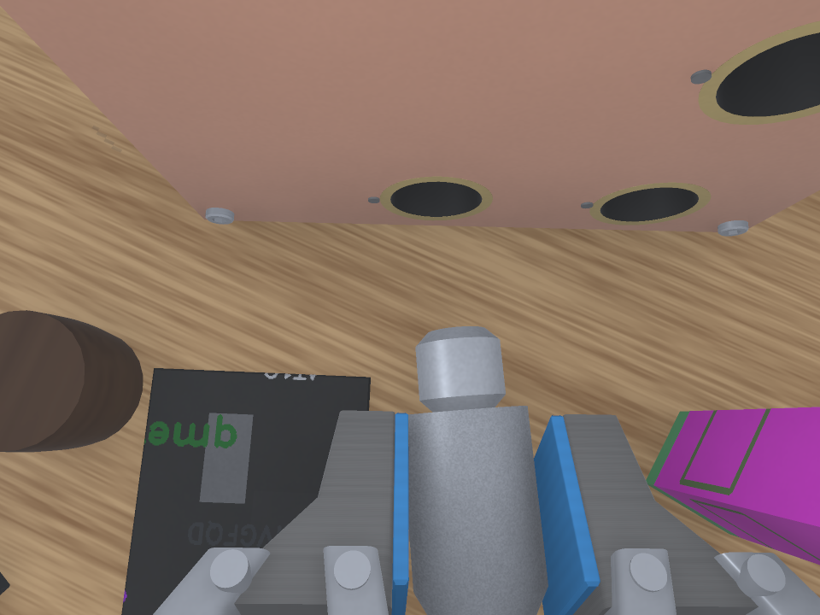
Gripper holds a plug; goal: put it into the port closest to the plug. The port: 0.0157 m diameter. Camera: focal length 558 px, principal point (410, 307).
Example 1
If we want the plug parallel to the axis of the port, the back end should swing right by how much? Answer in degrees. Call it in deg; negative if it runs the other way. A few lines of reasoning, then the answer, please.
Tip at (456, 331)
30 mm back along its center line: (472, 507)
If it were straight, that would be at (456, 507)
The difference has a component of 16.4 px right
At about 5.96 px/mm, that's 16.4 / 5.96 = 2.8 mm
Its back end leans asin(2.8 / 30) = 5° that way, so its tip points left
Answer: -5
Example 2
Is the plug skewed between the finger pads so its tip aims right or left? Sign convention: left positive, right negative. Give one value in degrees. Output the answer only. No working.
5
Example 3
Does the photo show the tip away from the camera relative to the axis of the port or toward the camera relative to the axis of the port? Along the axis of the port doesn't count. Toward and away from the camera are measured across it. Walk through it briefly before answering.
Tip at (456, 331), port at (436, 200)
Gap along the axis ≈ 21.4 mm
Pushed straight in, it lands at (456, 218)
Its miss has a component of 17.9 px away from the camera
Scale that way ≈ 2.06 px/mm
Offset = 17.9 / 2.06 = 8.7 mm
Answer: away
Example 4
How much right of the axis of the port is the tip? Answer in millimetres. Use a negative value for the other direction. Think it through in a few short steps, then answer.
Tip at (456, 331), port at (436, 200)
Gap along the axis ≈ 21.4 mm
Pushed straight in, it lands at (456, 218)
Its miss has a component of 20.2 px right
Scale that way ≈ 5.58 px/mm
Offset = 20.2 / 5.58 = 3.6 mm
Answer: 3.6
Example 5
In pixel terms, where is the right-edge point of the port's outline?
(481, 200)
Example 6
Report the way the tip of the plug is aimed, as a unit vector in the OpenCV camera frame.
[-0.08, -0.98, 0.20]
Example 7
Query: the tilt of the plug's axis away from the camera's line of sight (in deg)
81
